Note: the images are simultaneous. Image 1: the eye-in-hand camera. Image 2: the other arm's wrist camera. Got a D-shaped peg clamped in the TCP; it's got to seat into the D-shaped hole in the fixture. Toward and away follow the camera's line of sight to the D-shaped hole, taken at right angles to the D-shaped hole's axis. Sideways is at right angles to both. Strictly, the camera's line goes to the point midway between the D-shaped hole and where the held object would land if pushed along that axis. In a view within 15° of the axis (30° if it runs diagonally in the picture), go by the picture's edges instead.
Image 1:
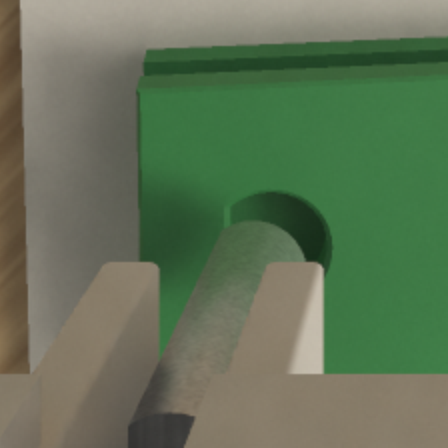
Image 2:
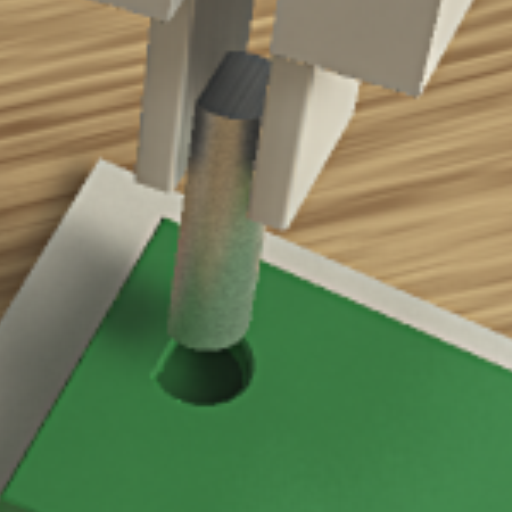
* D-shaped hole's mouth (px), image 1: [267, 251]
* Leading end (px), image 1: [252, 275]
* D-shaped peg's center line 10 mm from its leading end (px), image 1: [234, 321]
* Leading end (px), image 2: [204, 316]
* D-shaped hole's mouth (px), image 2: [200, 359]
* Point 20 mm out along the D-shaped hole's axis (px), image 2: [233, 265]
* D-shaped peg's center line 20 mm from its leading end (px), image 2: [222, 195]
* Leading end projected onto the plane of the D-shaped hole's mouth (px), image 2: [193, 347]
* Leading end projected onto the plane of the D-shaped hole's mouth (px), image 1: [254, 240]

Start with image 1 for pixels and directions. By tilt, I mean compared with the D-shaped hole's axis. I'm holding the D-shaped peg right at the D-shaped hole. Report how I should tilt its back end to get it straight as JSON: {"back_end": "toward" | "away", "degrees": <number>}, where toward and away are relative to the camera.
{"back_end": "away", "degrees": 5}

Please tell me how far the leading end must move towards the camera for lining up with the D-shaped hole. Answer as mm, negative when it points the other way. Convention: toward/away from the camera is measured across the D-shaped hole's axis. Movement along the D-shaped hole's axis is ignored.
-1.2

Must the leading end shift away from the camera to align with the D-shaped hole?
Yes
